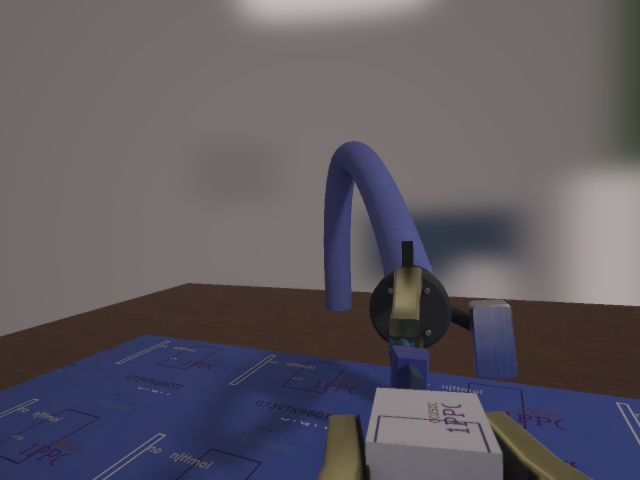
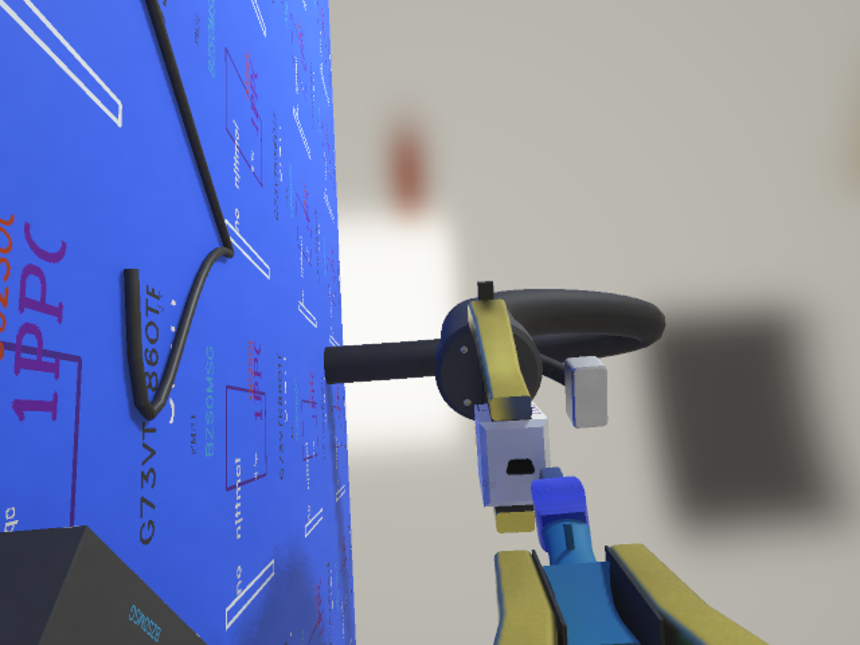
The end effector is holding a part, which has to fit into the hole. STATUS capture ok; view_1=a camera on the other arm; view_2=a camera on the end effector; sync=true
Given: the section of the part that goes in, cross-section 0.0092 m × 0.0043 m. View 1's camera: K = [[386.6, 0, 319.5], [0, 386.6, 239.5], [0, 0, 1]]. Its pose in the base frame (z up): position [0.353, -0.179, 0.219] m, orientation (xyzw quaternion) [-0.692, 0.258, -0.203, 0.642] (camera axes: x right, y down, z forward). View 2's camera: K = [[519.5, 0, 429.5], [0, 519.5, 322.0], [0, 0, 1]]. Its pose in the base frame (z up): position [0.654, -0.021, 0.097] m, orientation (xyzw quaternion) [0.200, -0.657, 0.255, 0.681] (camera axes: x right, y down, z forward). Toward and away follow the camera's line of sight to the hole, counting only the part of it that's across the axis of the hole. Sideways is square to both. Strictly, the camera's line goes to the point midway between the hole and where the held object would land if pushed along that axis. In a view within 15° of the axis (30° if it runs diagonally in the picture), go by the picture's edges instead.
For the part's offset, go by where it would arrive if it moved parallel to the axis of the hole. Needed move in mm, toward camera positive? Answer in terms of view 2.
6.2 mm
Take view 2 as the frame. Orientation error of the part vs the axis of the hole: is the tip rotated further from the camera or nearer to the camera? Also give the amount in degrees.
nearer, 2.7°
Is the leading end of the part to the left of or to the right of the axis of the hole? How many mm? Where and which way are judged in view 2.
right, 9.3 mm
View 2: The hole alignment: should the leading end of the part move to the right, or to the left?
left
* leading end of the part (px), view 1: (417, 387)
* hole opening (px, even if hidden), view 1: (423, 421)
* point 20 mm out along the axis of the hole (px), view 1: (421, 399)
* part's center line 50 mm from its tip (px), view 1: (405, 358)
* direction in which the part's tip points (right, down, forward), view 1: [-0.13, -0.09, -0.99]
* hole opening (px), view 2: (520, 466)
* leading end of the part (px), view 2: (550, 472)
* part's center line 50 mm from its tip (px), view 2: (568, 544)
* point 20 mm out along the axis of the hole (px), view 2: (528, 484)
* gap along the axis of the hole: 2.9 mm
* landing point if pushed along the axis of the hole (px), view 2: (549, 470)
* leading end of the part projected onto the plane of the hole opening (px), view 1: (417, 390)
